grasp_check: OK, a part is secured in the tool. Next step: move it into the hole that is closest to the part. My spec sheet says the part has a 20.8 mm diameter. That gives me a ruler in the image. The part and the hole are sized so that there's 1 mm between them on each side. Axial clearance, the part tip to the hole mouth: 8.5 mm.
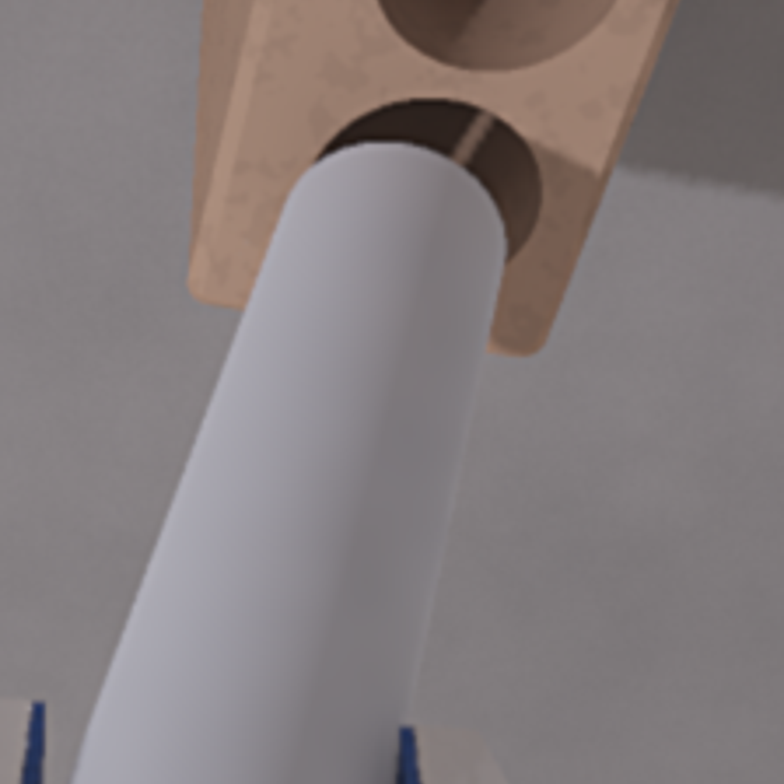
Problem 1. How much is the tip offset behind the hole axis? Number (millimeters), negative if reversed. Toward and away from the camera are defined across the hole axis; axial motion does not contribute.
-2.0

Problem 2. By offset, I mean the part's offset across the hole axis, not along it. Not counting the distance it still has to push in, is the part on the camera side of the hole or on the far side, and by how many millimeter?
On the camera side, 2.0 mm.

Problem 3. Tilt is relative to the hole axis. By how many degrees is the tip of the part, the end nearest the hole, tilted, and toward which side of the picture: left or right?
11° to the right

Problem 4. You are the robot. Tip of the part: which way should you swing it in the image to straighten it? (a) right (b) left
b

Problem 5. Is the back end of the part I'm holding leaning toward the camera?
Yes.

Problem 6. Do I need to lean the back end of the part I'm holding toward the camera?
No.
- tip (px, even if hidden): (393, 237)
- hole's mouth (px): (422, 201)
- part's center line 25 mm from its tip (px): (347, 394)
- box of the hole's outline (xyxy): [304, 97, 542, 297]
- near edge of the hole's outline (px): (413, 98)
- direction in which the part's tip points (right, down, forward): [0.26, -0.60, 0.75]
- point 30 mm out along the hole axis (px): (443, 395)
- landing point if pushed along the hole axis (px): (388, 187)
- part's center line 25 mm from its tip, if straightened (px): (407, 406)
